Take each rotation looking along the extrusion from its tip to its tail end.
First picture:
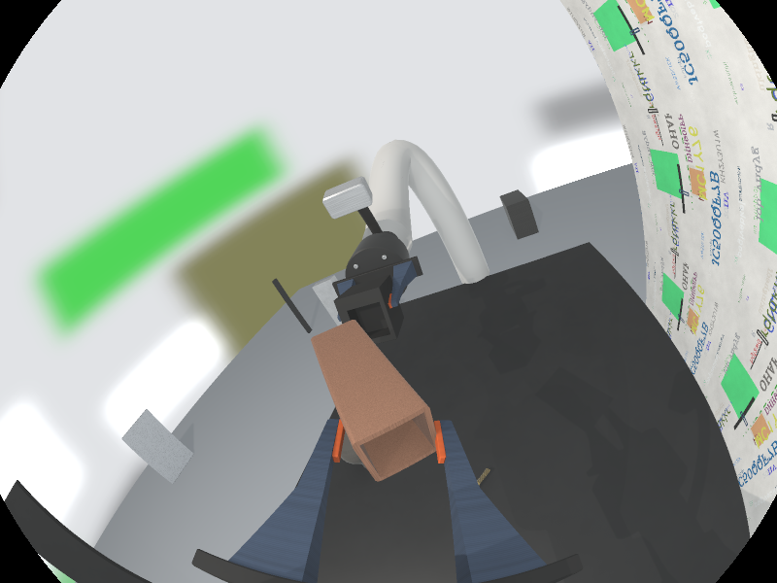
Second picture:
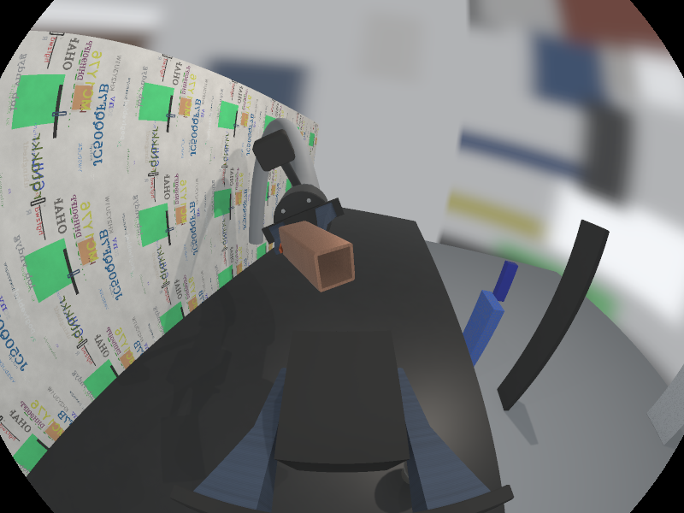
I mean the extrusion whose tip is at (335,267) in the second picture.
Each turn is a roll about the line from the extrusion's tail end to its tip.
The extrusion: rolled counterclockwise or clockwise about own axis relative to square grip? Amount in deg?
17° clockwise
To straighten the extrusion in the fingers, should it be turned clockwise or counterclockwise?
Counterclockwise
